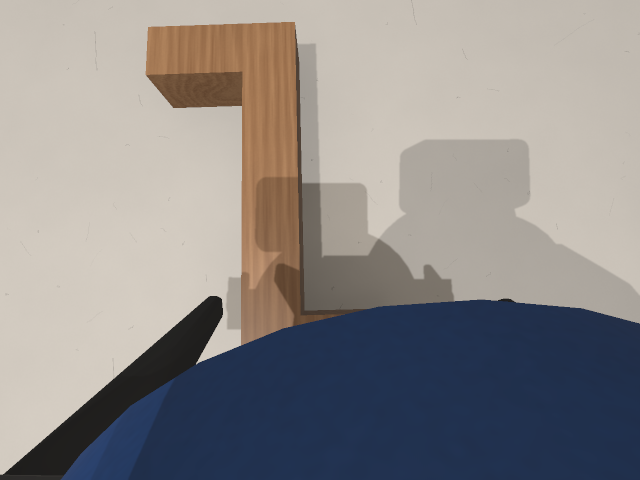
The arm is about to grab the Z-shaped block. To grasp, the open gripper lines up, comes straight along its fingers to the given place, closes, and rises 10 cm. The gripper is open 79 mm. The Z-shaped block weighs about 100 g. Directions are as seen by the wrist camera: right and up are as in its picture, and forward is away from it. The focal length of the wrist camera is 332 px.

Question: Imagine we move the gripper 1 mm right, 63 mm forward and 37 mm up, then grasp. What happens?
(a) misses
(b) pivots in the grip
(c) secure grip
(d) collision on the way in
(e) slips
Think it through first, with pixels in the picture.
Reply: Open fingertips: (262, 204) and (427, 205)
Their height above the table: 13 mm
Way in: a finger hits the Z-shaped block at (252, 218).
Answer: d
